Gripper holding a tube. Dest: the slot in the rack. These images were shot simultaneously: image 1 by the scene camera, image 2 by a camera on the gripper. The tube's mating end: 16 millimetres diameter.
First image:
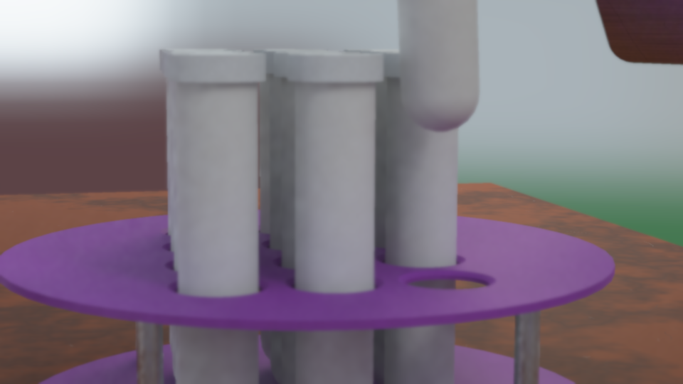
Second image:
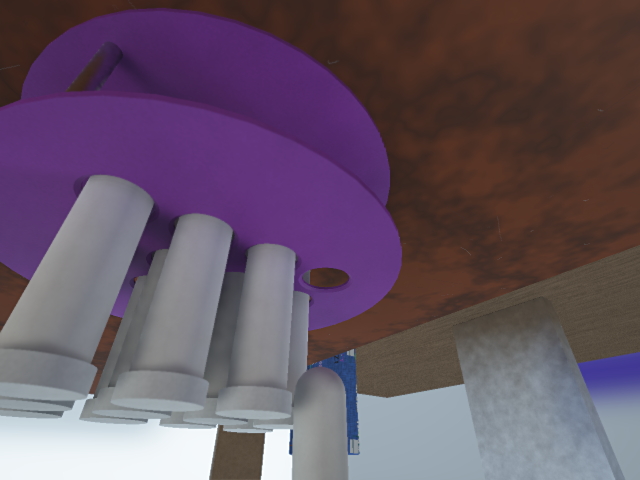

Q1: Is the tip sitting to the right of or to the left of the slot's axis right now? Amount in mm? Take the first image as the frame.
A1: left, 1.6 mm
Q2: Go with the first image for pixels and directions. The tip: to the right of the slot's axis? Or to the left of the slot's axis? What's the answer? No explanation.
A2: left
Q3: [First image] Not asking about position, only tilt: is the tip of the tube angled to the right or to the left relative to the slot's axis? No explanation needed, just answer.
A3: right
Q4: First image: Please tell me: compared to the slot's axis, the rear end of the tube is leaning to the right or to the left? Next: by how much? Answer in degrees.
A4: left, 3°
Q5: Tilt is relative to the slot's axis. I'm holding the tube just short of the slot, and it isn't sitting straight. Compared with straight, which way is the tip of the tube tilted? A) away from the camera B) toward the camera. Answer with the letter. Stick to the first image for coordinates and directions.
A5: A
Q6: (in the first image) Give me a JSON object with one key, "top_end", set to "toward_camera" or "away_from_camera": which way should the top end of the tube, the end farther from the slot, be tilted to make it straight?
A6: {"top_end": "away_from_camera"}
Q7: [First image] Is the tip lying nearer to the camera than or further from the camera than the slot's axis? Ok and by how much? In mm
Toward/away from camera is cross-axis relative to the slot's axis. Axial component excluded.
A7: further, 0.7 mm
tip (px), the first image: [441, 130]
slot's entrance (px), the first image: [446, 279]
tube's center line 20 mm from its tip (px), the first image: [438, 32]
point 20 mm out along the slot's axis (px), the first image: [448, 183]
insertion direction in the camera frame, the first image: [0.00, 0.99, 0.13]
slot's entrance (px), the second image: [325, 281]
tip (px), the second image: [320, 367]
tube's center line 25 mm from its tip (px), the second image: [320, 460]
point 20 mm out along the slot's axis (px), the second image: [325, 333]
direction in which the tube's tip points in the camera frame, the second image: [0.00, -0.88, 0.48]
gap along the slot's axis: 30.9 mm
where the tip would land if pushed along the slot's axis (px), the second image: [321, 281]
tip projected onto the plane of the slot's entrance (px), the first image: [439, 278]
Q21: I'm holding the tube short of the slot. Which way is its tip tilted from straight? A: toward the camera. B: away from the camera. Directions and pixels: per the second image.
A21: A
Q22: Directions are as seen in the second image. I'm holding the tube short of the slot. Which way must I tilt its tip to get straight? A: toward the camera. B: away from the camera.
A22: B
